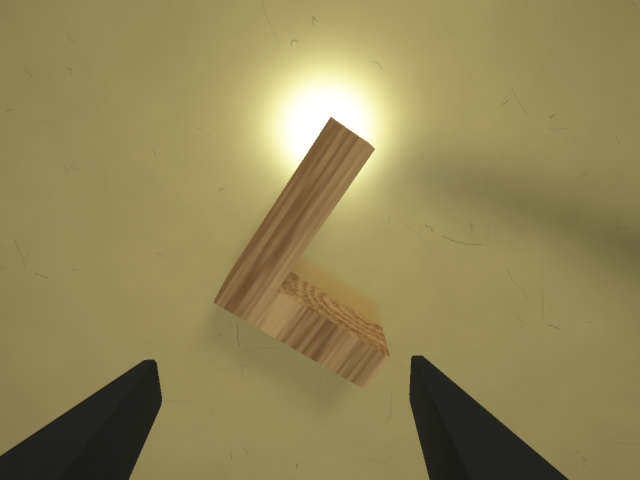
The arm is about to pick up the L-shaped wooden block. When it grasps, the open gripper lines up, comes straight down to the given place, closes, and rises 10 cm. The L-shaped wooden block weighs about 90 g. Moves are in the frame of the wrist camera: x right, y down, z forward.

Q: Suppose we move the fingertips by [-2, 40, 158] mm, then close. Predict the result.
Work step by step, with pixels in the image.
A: Open fingertips: [251, 362] and [352, 361]
Their height above the table: 12 mm
Way in: a finger hits the L-shaped wooden block at [358, 386].
Answer: A finger hits the L-shaped wooden block on the way in.

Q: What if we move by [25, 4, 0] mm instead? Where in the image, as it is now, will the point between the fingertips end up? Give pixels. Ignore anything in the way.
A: [387, 393]

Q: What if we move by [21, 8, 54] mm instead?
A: [352, 354]

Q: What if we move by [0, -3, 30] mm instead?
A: [292, 339]
